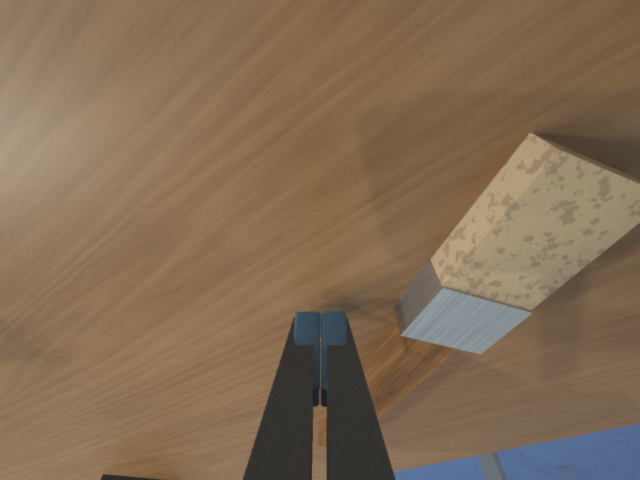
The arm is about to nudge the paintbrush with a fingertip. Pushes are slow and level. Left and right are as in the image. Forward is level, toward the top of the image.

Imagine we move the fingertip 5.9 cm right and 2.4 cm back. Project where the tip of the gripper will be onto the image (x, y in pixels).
[462, 359]

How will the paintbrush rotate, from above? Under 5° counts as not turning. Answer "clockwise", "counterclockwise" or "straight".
counterclockwise
